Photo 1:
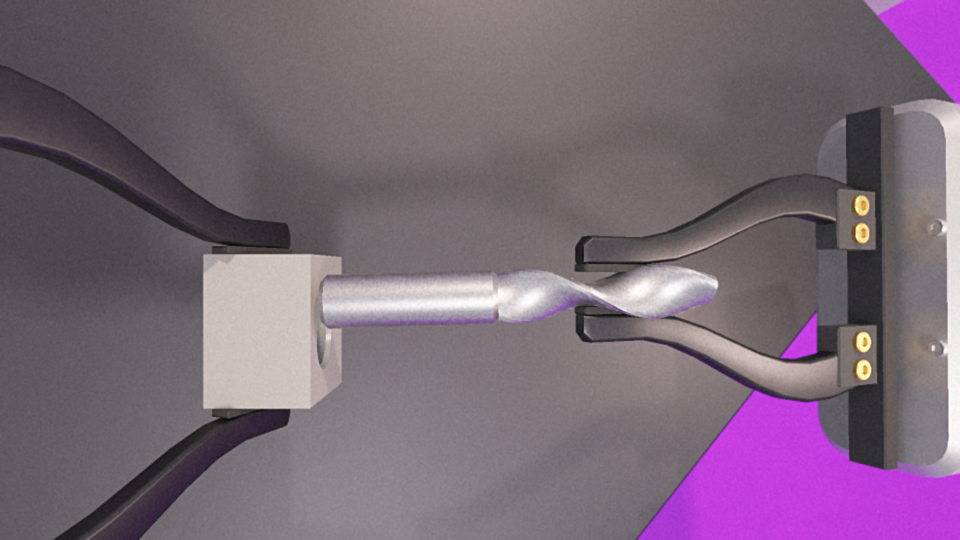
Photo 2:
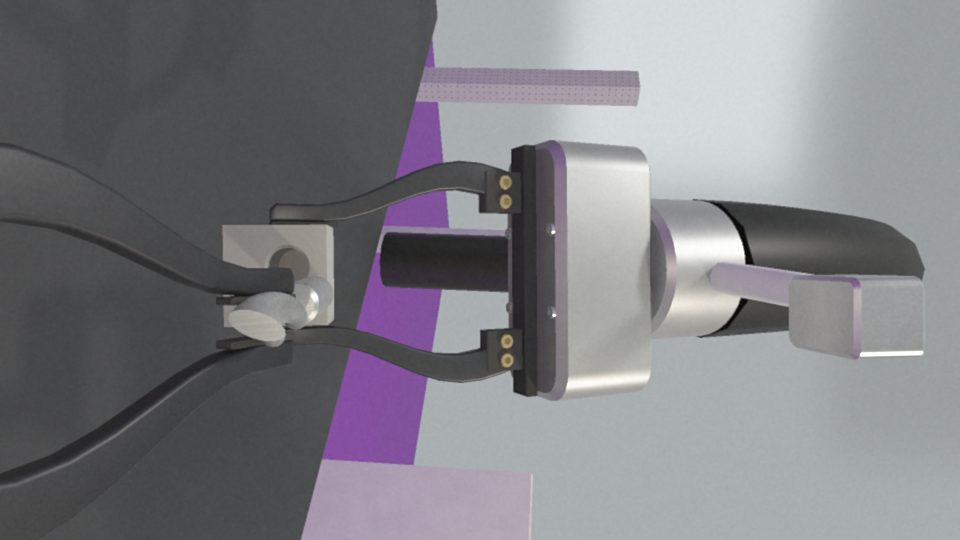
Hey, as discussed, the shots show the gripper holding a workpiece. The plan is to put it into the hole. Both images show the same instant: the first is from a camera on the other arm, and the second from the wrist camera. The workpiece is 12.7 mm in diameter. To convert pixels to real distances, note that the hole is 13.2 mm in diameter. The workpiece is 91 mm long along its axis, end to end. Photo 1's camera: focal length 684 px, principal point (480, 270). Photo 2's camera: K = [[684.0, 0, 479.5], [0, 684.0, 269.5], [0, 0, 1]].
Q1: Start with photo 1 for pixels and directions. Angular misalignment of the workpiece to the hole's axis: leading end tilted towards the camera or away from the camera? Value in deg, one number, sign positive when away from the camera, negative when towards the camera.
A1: -1

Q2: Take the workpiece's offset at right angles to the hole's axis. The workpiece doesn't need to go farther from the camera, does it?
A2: Yes, it does.

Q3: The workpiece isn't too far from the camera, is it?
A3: No, it isn't.

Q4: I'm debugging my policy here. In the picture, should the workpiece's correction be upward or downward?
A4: Downward
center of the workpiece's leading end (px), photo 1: (322, 301)
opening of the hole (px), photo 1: (324, 338)
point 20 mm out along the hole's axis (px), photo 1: (404, 338)
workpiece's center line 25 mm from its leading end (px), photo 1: (430, 298)
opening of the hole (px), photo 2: (287, 266)
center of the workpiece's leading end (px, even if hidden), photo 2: (315, 293)
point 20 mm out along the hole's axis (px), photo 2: (276, 267)
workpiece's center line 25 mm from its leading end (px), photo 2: (304, 299)
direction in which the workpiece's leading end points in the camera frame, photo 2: [-0.10, -0.04, 0.99]
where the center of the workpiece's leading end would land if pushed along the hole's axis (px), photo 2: (316, 293)
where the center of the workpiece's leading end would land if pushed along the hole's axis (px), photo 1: (314, 301)
